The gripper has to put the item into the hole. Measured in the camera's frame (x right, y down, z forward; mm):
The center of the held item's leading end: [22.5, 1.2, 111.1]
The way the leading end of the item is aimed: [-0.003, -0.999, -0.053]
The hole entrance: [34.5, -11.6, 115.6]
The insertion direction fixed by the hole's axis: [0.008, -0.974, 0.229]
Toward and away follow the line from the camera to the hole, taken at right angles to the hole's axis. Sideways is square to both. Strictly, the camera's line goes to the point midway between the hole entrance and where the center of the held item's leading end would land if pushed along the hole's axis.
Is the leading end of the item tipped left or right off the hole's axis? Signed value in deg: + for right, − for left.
3
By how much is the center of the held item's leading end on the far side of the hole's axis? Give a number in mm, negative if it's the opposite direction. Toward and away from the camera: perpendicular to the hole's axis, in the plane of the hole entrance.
-4.4
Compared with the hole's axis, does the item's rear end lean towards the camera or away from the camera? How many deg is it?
away, 16°
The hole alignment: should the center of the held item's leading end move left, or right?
right
